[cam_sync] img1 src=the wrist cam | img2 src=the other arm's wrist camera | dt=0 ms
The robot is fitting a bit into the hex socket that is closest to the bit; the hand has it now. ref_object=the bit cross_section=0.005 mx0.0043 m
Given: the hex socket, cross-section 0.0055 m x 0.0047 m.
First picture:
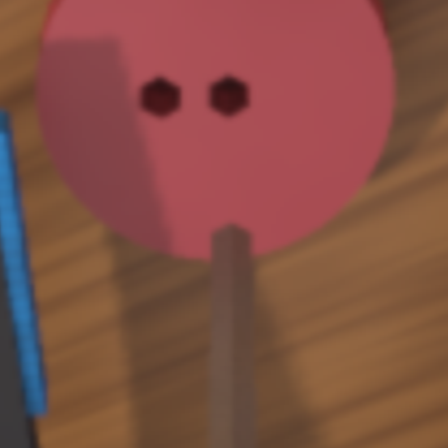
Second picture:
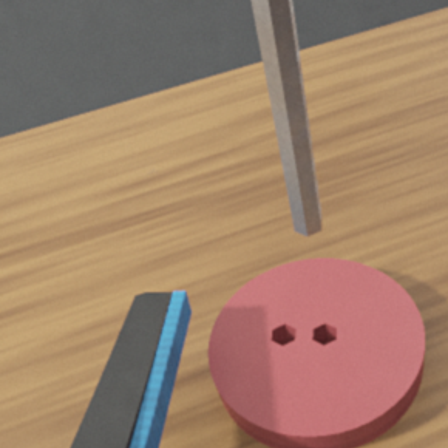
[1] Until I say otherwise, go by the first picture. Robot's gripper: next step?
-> It's lined up and straight, so guide it straight in.
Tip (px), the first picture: (231, 241)
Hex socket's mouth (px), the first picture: (228, 96)
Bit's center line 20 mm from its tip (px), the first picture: (232, 361)
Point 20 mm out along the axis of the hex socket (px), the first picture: (230, 193)
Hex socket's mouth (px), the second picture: (324, 334)
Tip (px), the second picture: (308, 226)
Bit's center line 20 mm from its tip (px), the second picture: (291, 120)
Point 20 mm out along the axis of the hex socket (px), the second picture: (314, 265)
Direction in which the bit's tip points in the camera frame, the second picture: [0.07, 0.59, 0.80]
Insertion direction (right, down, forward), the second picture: [0.06, 0.59, 0.81]
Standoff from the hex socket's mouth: 29.1 mm
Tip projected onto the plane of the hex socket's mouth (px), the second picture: (325, 333)
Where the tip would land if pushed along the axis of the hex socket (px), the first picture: (229, 95)
